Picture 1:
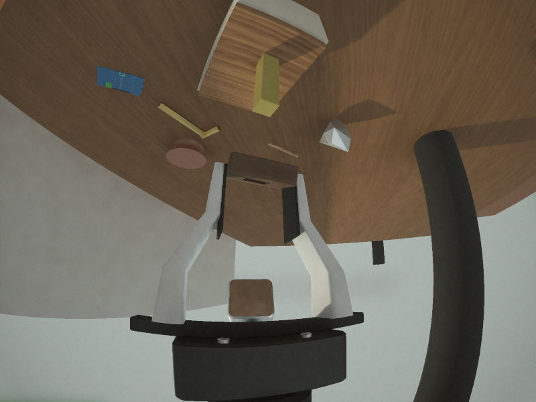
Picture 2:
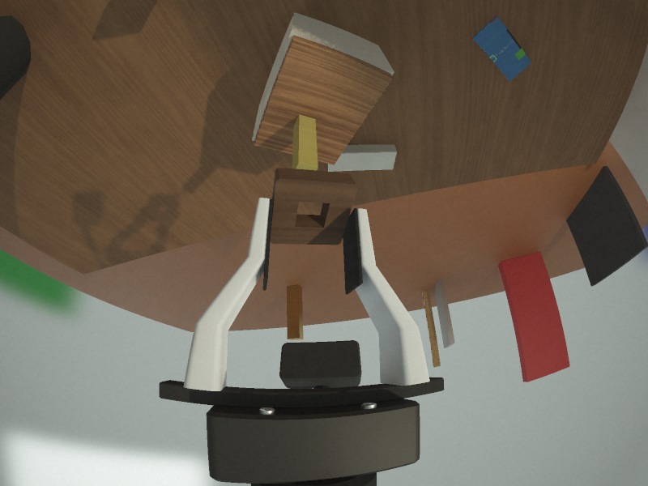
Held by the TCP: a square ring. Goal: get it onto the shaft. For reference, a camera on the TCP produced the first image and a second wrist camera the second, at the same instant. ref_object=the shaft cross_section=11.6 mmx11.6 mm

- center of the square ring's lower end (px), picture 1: (259, 164)
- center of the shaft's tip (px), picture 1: (265, 108)
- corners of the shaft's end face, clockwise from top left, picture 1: (261, 98), (279, 105), (270, 117), (252, 111)
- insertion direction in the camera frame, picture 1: [0.02, -0.94, 0.34]
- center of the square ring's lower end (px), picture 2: (308, 202)
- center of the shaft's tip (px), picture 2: (304, 172)
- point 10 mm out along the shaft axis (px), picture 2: (304, 185)
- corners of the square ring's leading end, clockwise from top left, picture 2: (275, 167), (352, 173), (335, 232), (269, 230)
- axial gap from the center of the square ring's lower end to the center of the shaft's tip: 30.8 mm
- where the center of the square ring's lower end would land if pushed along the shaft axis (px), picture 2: (307, 157)
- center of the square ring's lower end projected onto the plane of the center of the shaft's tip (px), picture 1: (261, 121)
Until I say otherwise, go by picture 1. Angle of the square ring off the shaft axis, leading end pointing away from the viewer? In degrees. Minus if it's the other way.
-18
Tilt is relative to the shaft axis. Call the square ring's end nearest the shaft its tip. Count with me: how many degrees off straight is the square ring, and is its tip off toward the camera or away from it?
18 degrees, toward the camera.
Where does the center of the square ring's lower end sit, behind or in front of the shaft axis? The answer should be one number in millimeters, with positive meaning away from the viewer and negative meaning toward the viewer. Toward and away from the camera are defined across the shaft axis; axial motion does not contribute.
11.8
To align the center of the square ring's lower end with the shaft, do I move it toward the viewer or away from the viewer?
toward
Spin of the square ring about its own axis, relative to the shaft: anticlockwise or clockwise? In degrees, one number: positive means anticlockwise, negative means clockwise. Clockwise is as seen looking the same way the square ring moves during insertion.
10
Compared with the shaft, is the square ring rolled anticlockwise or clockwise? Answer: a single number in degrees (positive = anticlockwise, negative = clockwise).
10
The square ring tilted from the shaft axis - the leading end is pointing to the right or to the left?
right
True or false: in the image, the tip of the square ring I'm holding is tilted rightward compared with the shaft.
True
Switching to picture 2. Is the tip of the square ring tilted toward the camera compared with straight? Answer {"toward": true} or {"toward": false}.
{"toward": false}
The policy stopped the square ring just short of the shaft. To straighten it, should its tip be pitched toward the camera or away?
Its tip should be pitched toward the camera.
